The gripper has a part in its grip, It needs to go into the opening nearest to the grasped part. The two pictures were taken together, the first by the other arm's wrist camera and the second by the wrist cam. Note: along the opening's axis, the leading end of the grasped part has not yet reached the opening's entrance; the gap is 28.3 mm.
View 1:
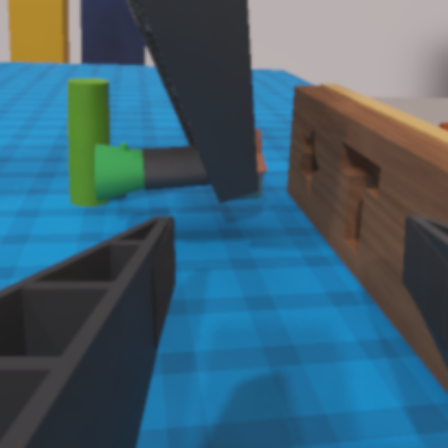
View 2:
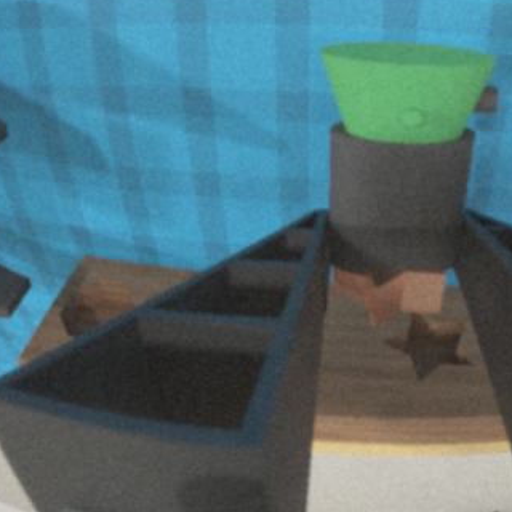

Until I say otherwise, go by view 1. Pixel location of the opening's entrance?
(308, 158)

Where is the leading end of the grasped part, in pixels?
(258, 160)

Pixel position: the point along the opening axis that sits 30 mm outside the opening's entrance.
(247, 158)

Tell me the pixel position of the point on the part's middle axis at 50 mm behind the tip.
(144, 168)

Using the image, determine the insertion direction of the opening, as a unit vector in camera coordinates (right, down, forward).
[0.98, 0.00, 0.19]

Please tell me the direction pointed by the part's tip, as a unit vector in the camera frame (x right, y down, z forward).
[0.98, -0.06, 0.18]

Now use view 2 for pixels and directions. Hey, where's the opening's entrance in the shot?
(431, 343)

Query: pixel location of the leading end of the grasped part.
(389, 291)

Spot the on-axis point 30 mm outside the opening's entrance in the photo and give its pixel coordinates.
(446, 280)

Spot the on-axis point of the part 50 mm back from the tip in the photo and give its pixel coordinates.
(403, 132)

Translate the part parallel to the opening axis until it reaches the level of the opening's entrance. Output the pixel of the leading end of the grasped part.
(381, 350)

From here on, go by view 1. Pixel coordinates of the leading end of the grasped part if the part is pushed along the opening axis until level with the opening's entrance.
(319, 160)

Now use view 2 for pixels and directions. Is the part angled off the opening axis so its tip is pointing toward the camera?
Yes

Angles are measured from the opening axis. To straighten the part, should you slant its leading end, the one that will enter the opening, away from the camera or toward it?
away

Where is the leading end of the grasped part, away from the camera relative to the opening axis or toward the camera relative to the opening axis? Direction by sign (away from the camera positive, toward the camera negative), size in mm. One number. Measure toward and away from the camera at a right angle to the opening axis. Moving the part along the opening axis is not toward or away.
-7.0

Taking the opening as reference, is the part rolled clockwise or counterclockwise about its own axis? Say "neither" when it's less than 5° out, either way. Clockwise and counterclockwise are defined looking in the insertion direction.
neither

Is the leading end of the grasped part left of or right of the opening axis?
Left

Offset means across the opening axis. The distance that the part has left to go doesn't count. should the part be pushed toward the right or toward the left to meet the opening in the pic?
toward the right
